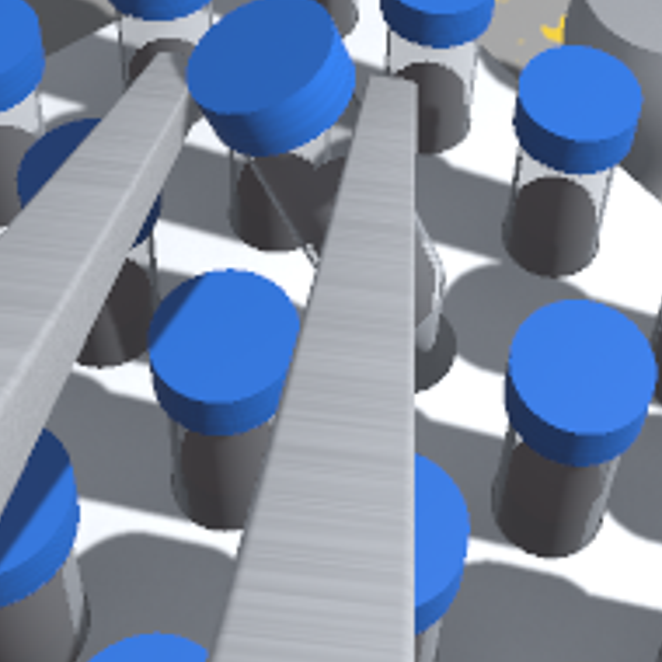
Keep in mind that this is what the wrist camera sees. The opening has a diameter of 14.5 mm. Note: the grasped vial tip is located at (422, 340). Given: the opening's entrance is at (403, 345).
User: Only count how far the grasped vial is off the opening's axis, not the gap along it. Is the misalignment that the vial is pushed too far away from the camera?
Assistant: No

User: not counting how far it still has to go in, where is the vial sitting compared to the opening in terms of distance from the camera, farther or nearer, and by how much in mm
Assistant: nearer, 4 mm

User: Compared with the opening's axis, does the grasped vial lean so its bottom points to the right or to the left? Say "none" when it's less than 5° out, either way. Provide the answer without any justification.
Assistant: right

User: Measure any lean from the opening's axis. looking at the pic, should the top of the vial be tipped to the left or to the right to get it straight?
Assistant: right

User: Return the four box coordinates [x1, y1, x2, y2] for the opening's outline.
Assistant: [349, 298, 456, 394]

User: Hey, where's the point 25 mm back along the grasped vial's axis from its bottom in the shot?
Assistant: (360, 230)

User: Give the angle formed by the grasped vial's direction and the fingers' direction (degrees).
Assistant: 66

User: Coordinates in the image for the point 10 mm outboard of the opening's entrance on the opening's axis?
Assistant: (407, 303)

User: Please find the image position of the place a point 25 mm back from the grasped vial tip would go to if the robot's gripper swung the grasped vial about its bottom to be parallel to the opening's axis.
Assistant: (436, 226)

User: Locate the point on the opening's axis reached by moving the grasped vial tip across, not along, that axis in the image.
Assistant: (406, 314)

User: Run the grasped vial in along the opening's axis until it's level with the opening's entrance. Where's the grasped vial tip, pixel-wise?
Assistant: (418, 370)
